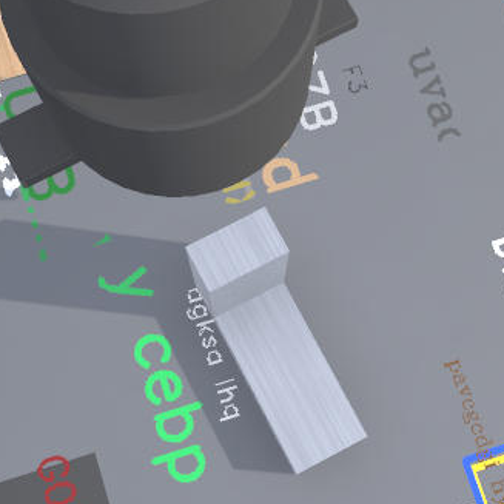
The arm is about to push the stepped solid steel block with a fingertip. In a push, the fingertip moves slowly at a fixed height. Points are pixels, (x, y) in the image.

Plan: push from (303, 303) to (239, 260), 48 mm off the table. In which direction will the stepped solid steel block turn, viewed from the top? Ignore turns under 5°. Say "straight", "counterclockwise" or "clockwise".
counterclockwise
